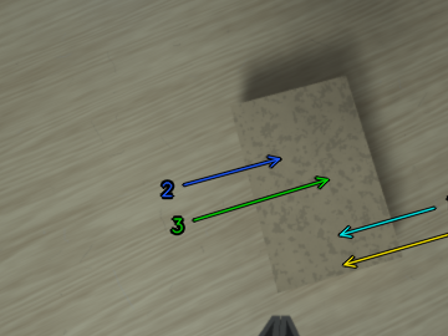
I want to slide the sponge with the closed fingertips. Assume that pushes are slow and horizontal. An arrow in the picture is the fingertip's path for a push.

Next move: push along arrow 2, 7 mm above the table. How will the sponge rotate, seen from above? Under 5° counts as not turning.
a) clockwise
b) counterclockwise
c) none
a
